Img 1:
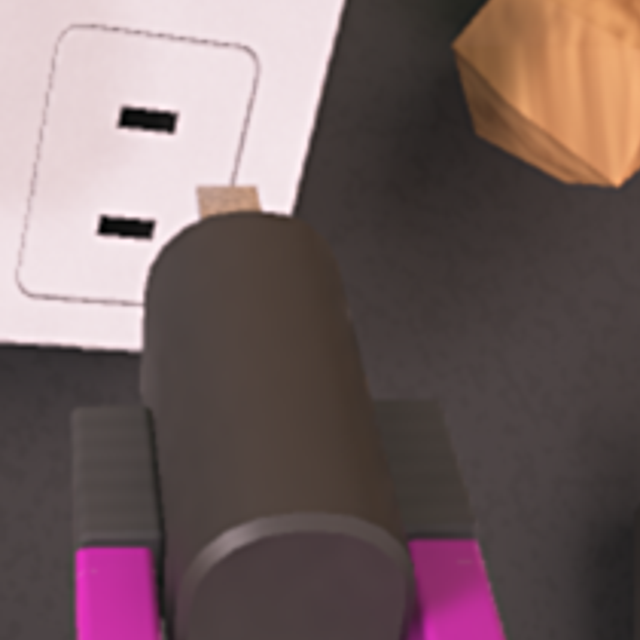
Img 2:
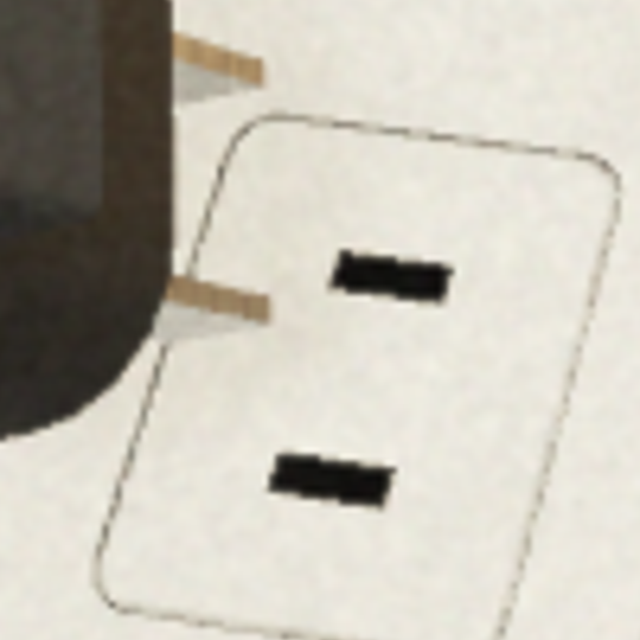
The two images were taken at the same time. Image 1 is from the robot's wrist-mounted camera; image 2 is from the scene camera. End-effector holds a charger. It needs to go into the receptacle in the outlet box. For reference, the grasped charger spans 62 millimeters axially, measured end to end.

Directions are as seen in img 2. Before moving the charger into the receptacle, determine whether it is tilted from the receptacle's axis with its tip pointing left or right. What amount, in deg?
16° right

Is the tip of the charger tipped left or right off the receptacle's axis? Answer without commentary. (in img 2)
right

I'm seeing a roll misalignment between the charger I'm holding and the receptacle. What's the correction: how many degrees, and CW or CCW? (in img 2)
13° CW

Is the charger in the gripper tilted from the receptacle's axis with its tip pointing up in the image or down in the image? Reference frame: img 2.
up

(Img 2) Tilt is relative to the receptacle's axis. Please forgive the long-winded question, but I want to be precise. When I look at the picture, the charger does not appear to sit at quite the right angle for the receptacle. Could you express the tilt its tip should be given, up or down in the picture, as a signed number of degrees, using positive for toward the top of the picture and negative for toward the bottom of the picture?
-13°

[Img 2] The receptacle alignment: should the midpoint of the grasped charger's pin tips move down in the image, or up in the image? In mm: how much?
0.1 mm down

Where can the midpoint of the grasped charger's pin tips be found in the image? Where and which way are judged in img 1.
(221, 243)

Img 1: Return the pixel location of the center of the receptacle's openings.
(137, 174)

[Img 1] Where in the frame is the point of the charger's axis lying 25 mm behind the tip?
(245, 384)

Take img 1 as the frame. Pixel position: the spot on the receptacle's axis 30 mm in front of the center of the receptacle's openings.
(234, 258)

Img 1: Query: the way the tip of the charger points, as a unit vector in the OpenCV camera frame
[-0.03, -0.72, 0.70]

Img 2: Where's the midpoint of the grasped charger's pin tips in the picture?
(222, 202)

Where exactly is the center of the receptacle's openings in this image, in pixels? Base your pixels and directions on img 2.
(361, 377)

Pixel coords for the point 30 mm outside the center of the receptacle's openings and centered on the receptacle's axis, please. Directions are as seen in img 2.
(188, 171)

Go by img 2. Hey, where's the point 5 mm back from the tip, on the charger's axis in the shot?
(164, 187)

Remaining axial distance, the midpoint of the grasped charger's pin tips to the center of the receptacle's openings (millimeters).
25.7 mm

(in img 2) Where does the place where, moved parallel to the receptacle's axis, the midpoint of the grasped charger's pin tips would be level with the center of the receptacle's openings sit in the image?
(366, 375)

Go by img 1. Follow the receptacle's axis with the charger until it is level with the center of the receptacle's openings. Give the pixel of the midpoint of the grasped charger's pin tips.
(139, 173)
